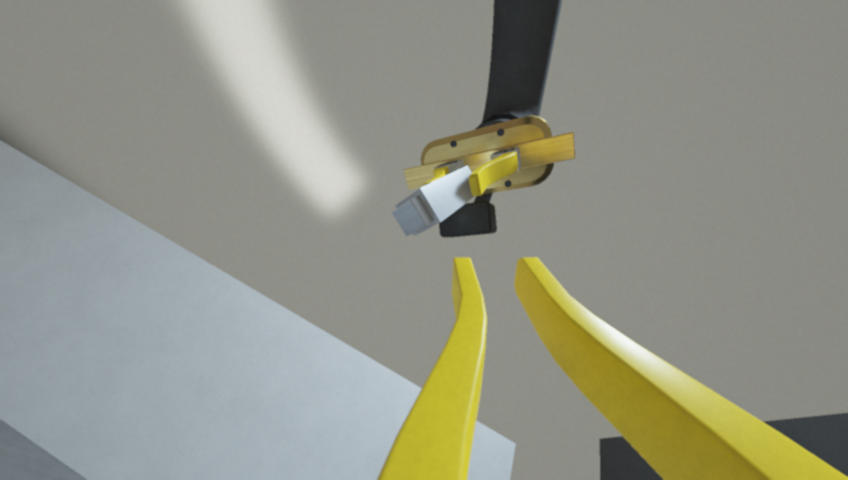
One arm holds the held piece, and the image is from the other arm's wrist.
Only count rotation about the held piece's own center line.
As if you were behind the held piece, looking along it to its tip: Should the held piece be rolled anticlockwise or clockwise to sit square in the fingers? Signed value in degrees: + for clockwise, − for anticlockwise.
-21
